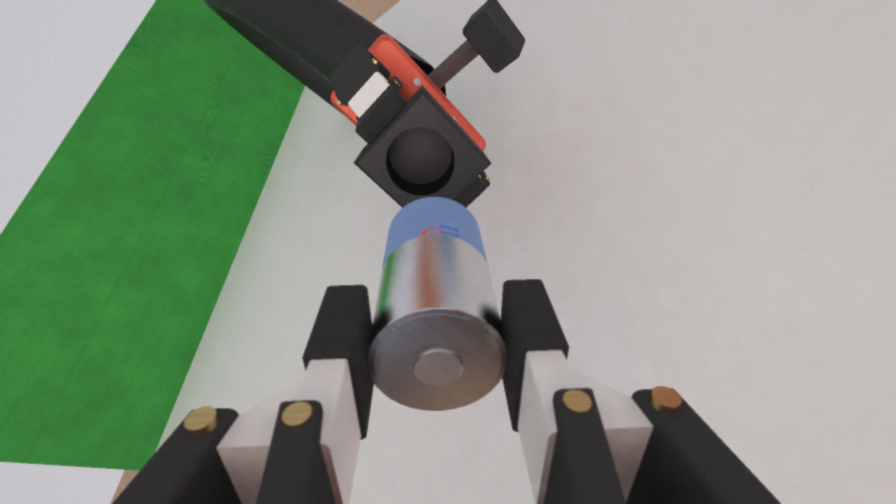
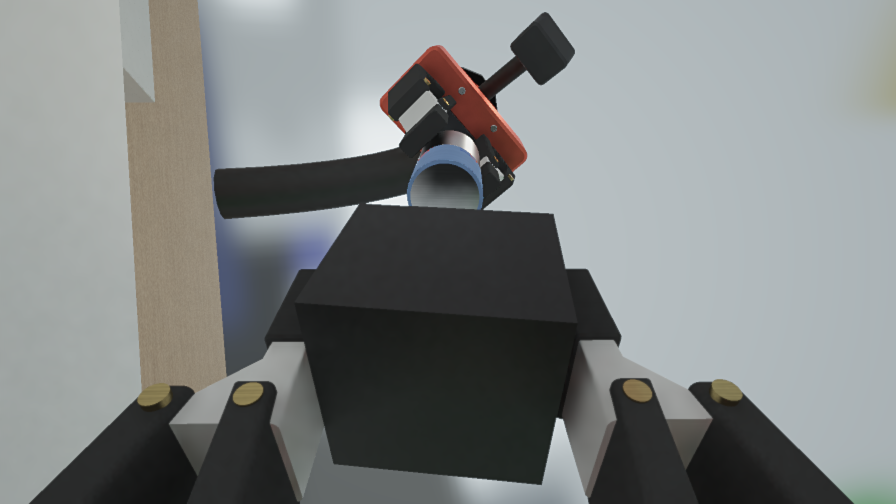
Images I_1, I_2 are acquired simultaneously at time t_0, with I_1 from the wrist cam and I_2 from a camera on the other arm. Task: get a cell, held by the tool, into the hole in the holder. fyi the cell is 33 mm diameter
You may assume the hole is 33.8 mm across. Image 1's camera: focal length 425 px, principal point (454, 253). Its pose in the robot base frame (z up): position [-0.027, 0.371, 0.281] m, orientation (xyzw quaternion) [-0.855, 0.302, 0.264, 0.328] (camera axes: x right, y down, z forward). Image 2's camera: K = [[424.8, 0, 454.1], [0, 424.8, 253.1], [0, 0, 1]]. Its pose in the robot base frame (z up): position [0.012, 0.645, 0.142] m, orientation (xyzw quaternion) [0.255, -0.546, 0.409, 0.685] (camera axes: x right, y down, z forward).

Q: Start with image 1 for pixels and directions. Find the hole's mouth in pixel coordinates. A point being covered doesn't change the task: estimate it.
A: (420, 162)

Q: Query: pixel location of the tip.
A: (434, 239)

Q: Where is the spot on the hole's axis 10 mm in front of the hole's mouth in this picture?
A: (420, 167)

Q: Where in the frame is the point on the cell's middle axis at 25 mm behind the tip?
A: (435, 278)

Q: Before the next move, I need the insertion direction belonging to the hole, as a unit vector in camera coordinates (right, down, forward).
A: [-0.07, -0.41, 0.91]

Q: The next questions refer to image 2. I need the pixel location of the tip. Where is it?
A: (444, 197)

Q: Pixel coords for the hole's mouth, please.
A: (459, 284)

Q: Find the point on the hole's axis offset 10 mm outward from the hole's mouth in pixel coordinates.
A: (462, 265)

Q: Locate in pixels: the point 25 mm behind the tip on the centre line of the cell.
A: (447, 179)

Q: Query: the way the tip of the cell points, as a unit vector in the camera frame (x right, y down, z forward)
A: [-0.03, 0.46, -0.89]

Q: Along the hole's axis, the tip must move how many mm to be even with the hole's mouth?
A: 69.2 mm

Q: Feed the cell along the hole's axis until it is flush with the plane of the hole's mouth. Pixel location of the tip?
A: (417, 297)

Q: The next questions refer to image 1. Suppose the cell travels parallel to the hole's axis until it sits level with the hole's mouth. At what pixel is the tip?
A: (430, 187)

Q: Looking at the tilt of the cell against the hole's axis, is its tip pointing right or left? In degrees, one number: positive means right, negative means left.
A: 1

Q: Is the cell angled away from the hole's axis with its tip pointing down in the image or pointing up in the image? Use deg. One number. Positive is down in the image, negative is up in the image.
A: -6

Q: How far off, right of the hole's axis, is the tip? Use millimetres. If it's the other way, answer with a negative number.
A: 4.4

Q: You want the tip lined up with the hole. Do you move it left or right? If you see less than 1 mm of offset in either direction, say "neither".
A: left

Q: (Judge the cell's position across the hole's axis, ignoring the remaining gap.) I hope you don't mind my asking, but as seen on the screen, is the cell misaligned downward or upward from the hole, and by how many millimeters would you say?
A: Downward, 12.7 mm
